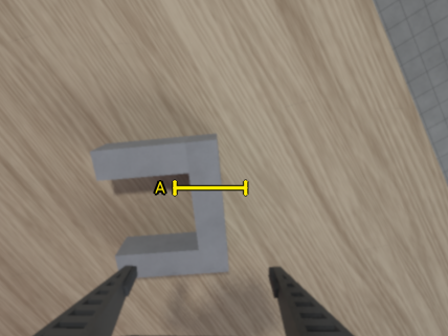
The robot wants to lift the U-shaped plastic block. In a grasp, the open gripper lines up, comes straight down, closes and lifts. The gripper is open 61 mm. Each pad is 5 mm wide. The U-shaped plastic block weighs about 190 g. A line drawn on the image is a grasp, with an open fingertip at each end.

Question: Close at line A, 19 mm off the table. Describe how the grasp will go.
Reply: It's held firmly, and lifts cleanly.
